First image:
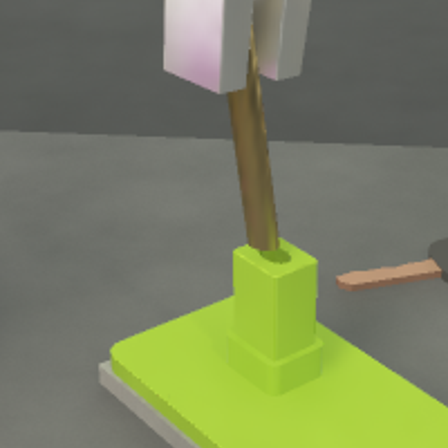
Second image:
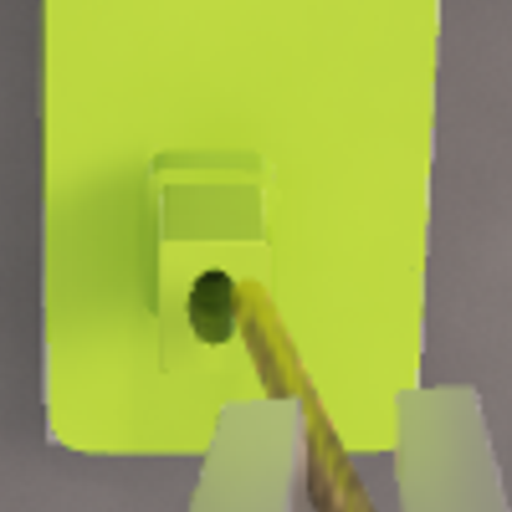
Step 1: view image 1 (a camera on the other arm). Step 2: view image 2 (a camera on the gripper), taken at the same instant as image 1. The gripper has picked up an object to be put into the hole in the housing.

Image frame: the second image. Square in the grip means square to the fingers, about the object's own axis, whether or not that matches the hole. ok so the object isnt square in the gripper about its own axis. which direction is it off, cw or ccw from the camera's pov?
ccw
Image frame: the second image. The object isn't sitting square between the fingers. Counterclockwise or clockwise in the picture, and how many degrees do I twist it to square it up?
Clockwise, 13°
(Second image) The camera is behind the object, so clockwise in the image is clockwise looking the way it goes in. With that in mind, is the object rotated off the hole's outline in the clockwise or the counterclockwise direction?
It's rotated off in the counterclockwise direction.
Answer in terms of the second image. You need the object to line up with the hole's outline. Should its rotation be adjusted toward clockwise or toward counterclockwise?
It should be adjusted toward clockwise.
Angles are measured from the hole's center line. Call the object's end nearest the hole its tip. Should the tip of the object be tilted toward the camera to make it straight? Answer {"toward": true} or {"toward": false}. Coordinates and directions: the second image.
{"toward": false}
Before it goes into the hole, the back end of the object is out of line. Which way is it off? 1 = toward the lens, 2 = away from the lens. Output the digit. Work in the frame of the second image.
2
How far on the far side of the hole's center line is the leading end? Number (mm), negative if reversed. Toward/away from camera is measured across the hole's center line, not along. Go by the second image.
-1.1
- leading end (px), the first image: (263, 244)
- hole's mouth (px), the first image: (275, 254)
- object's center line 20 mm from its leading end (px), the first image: (253, 169)
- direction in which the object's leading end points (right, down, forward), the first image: [0.13, 0.81, 0.58]
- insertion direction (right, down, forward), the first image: [0.01, 0.84, 0.53]
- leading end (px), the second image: (254, 310)
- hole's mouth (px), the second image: (213, 308)
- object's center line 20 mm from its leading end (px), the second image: (285, 379)
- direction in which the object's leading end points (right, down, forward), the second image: [-0.28, -0.34, 0.90]
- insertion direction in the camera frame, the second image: [-0.16, -0.31, 0.94]
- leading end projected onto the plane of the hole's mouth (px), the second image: (252, 296)
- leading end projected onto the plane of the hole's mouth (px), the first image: (263, 263)
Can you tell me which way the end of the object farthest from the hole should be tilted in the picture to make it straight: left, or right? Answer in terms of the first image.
Right
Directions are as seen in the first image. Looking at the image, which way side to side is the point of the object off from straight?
Right
